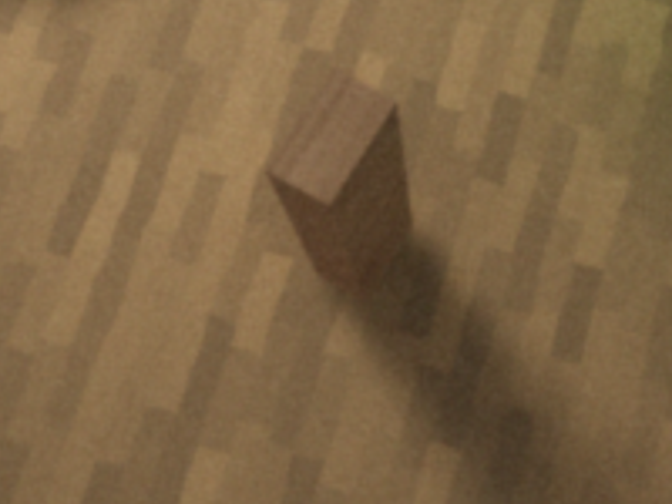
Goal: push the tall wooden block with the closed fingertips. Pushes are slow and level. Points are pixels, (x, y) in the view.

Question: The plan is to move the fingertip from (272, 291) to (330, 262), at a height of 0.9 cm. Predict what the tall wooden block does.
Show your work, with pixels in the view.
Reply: In the view, it goes mostly right.
The center of mass is at (351, 202). Projected to the push's height, it's at (363, 244).
The push's line passes through the center of mass.
Pushing right, through the center of mass, slides it with almost no turn.
Answer: It slides along with almost no turn.
